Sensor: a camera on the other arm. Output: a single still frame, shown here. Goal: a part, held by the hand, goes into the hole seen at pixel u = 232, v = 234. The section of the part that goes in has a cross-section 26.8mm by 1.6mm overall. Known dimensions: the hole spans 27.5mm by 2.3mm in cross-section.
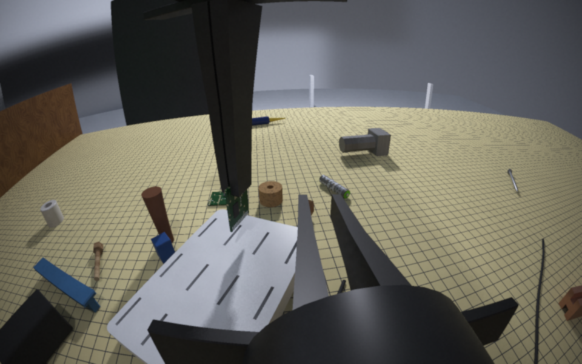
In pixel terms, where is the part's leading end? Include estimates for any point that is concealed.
(240, 222)
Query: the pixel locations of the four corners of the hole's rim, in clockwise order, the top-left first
(239, 224), (242, 225), (225, 245), (222, 244)
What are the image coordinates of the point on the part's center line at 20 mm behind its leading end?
(237, 200)
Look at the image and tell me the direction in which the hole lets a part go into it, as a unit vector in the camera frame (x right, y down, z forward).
[0.02, 0.87, 0.49]
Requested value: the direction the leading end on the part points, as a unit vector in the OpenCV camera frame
[-0.02, 0.87, 0.50]
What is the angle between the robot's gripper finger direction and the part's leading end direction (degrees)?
0°
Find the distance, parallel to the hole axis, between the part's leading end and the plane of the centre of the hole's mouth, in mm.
15.9 mm
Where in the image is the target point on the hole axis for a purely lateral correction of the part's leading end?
(229, 219)
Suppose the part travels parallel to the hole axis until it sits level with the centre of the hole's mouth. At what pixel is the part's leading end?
(242, 237)
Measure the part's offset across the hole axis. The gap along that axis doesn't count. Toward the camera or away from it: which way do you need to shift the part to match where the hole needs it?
Away
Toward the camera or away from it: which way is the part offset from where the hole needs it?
Toward
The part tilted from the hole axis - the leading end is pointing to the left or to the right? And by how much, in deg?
left, 2°
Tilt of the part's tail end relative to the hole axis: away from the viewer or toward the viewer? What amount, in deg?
toward, 1°
